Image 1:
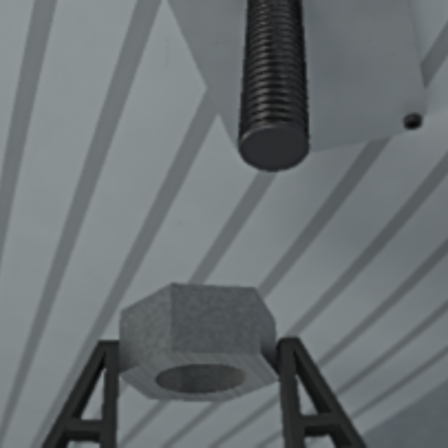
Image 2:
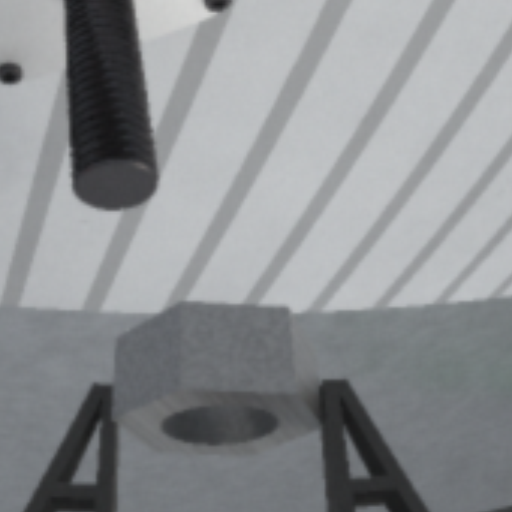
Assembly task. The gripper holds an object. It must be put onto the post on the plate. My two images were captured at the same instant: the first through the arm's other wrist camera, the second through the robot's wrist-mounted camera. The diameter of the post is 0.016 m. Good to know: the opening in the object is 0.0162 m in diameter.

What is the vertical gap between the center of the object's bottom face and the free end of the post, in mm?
36.9
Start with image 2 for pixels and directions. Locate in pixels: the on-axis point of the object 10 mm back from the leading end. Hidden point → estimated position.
(219, 403)
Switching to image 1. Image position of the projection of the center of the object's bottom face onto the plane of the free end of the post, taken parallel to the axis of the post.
(215, 172)
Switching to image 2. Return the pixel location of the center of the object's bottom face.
(217, 343)
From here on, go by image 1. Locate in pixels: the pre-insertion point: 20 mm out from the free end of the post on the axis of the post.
(271, 224)
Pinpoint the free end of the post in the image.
(273, 150)
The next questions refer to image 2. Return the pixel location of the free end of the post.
(116, 188)
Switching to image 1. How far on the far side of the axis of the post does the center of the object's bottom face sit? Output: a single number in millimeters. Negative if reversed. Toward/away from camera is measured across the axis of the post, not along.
8.3
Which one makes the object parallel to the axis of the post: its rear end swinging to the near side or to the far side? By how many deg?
2° to the near side
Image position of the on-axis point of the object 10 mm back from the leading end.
(200, 362)
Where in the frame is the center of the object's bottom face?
(199, 315)
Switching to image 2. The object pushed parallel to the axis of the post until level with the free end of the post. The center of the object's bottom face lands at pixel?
(183, 153)
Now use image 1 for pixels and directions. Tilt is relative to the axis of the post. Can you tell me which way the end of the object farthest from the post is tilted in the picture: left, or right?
Right
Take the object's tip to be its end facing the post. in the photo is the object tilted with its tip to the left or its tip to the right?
left
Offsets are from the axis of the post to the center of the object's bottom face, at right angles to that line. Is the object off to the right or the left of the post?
It's off to the left.
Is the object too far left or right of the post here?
left
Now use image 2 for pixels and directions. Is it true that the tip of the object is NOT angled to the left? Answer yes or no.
yes
